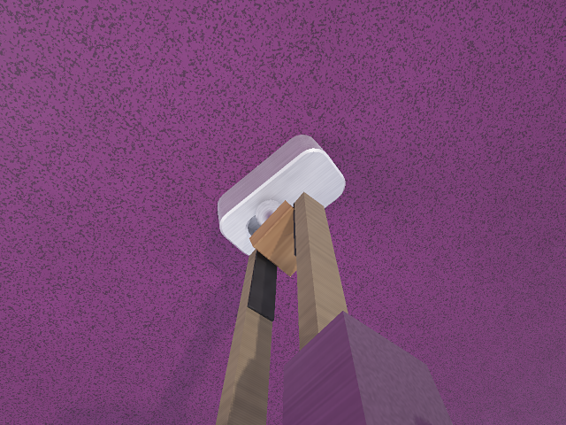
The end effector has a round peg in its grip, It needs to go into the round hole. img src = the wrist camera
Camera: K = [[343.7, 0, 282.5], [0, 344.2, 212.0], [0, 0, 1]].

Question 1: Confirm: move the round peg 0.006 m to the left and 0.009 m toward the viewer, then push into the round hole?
No. That move goes the wrong way. Swing the round peg's rear end 6° to the left and 10° away from the viewer, pivoting on its tip. Shift the round peg 0.006 m to the left and 0.009 m away from the viewer. Then guide it straight in.
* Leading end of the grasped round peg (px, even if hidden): (268, 212)
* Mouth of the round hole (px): (262, 228)
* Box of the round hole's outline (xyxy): [248, 215, 277, 240]
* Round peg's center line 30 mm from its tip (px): (284, 234)
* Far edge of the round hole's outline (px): (266, 239)
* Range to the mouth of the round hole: 18.0 cm
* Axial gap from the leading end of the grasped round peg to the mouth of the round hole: 0.001 m
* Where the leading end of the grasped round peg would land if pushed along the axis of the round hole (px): (268, 211)
